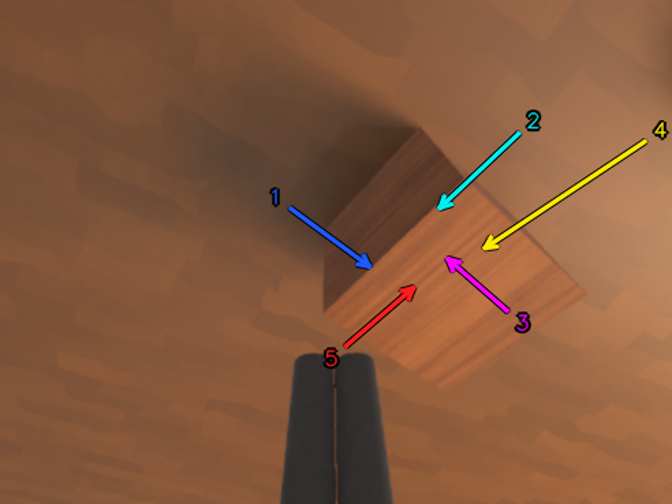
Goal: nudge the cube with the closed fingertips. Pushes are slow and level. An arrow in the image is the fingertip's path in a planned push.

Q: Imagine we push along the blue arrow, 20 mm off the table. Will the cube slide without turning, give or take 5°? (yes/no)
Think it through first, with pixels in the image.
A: The push goes from (290, 208) to (369, 266).
In the image, it goes mostly right.
The center of mass is at (432, 256). Projected to the push's height, it's at (427, 246).
The push's line passes below the center of mass.
Pushing right, below the center of mass, turns it counterclockwise.
Answer: no
